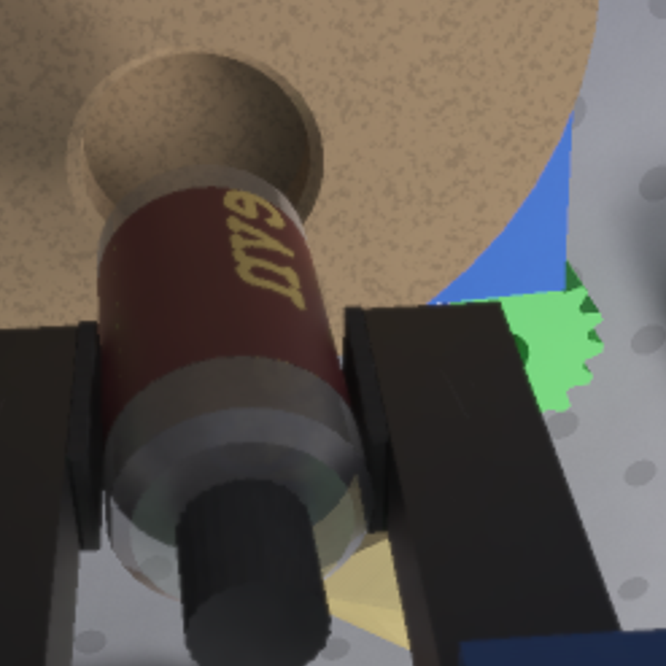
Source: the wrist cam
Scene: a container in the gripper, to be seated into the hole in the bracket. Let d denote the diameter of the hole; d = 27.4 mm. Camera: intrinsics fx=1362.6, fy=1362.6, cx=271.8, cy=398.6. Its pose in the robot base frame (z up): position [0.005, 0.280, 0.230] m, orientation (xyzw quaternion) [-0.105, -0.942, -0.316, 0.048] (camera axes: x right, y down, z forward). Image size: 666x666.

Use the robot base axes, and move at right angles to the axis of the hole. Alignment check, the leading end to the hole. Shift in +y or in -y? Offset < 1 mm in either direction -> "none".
-y

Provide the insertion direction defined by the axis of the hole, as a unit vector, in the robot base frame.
[-0.09, 0.01, -1.00]

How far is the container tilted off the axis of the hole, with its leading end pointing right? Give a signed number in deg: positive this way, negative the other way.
-3

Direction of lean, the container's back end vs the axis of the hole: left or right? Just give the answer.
Right

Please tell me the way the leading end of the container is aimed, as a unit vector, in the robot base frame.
[-0.04, -0.01, -1.00]

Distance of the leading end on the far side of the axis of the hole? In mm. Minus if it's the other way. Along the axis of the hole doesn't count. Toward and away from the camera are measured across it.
+3.9

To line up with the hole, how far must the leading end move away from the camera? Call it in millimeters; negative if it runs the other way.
-3.9

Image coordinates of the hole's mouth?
(195, 167)

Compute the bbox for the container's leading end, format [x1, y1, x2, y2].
[115, 172, 286, 320]

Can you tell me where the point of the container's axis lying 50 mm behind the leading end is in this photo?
(247, 557)

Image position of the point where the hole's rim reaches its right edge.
(311, 164)

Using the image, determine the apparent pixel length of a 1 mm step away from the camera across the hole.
7.6

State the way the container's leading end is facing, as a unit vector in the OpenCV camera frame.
[-0.12, -0.60, 0.79]

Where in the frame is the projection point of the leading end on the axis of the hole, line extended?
(197, 219)

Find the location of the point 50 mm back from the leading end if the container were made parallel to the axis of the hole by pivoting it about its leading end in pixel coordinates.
(214, 555)

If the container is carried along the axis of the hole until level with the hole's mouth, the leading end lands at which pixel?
(199, 197)
